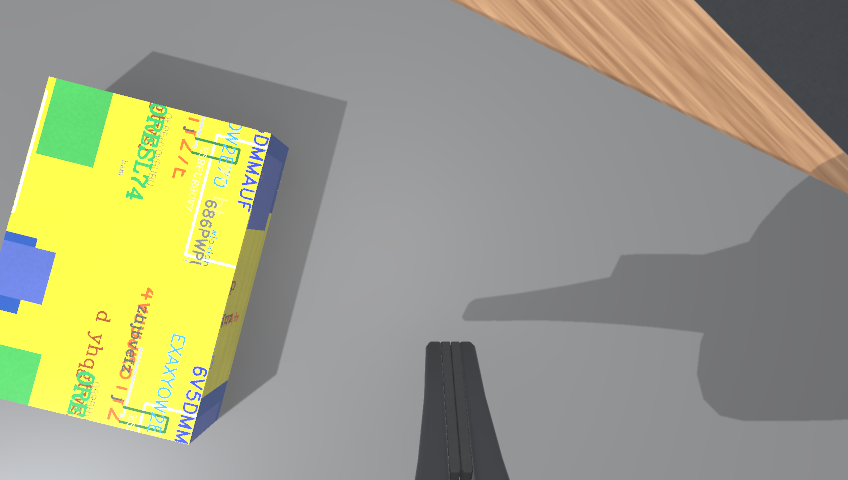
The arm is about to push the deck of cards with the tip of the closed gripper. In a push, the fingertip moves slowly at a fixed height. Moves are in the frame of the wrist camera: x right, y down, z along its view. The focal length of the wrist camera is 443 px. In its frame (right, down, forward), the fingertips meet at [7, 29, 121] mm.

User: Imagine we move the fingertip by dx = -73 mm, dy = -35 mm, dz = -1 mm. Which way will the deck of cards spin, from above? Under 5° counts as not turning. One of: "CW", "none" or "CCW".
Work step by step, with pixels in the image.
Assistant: The push goes from [449, 346] to [180, 217].
In the image, it goes mostly left.
The center of mass is at [138, 259]. Projected to the push's height, it's at [133, 259].
The push's line passes above the center of mass.
Pushing left, above the center of mass, turns it counterclockwise.
Answer: CCW
